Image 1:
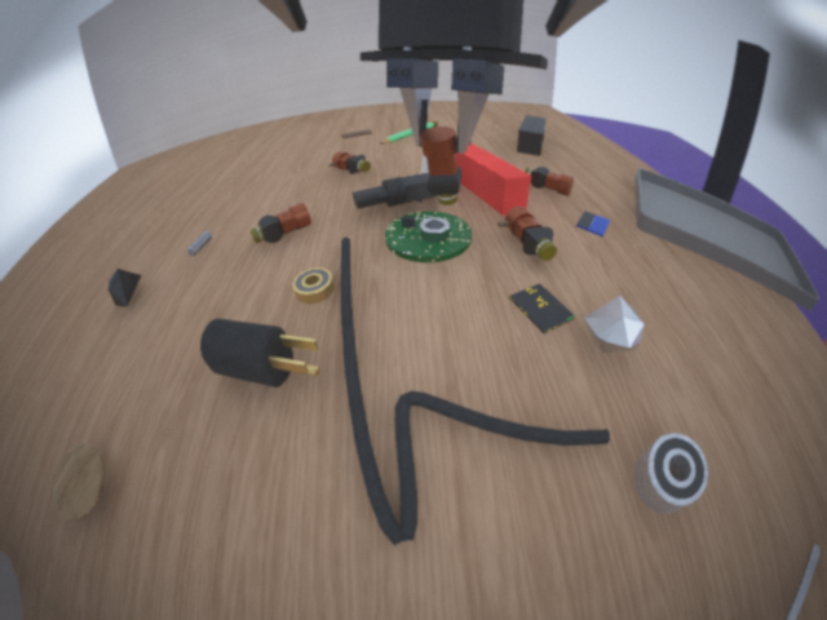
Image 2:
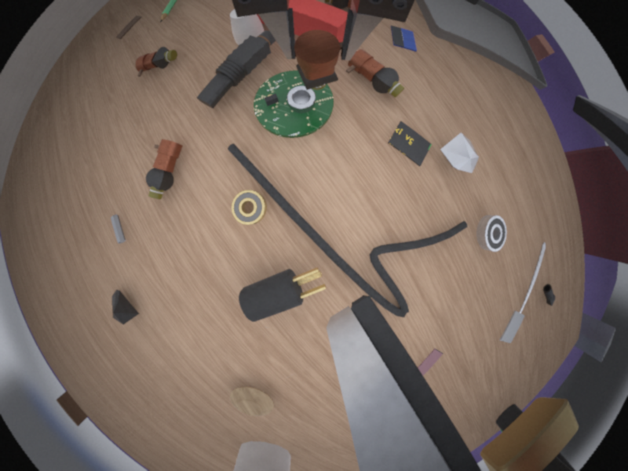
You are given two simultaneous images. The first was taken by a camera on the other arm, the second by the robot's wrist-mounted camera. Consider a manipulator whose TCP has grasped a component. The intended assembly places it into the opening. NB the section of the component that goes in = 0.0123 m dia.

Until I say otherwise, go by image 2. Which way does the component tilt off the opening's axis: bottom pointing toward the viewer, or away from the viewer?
Away
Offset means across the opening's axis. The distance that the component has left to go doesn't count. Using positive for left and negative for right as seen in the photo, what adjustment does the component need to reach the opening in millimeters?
+10.5 mm
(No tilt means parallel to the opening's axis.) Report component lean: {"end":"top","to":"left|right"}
{"end":"top","to":"left"}
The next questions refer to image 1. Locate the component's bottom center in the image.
(448, 200)
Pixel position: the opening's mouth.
(434, 224)
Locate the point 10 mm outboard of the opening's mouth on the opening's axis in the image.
(434, 211)
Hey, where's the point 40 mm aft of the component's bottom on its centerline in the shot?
(439, 144)
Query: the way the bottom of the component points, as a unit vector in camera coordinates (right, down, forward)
[0.19, 0.57, 0.80]
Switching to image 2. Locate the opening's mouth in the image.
(301, 96)
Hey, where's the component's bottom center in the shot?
(316, 81)
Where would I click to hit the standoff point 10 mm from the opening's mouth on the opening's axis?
(300, 89)
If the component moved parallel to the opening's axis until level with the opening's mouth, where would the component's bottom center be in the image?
(316, 97)
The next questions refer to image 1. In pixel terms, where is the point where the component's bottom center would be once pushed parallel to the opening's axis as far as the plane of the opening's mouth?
(447, 229)
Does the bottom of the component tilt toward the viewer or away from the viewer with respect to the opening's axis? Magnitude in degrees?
Away, 10°
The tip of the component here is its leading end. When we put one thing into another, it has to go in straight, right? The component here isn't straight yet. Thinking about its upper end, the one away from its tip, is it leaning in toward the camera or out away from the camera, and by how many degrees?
In toward the camera, 10 degrees.
